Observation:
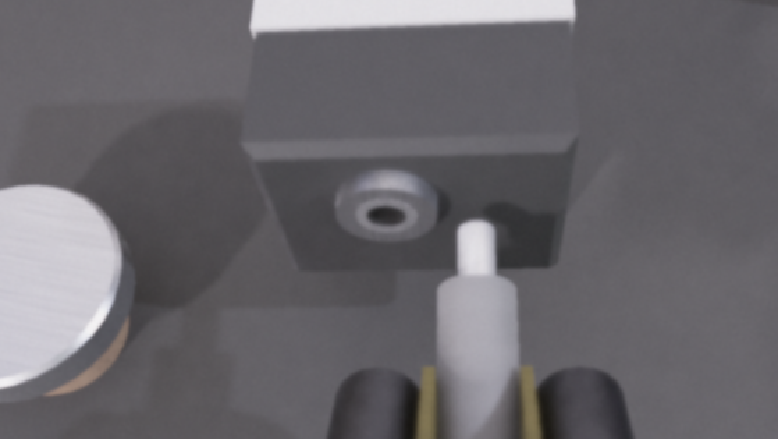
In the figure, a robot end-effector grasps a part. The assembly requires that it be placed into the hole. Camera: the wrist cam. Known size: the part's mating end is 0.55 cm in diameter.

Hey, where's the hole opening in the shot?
(386, 216)
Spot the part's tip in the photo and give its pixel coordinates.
(476, 226)
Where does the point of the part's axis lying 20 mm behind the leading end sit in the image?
(477, 348)
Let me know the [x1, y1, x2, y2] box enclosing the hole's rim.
[366, 205, 406, 226]
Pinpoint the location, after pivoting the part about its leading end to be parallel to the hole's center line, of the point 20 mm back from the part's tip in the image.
(477, 348)
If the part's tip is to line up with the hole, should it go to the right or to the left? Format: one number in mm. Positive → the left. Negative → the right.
14
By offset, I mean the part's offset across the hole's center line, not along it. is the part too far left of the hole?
no
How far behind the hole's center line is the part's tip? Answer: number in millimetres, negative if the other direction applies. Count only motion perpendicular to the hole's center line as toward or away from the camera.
0
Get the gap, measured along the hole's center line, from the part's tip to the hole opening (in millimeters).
2
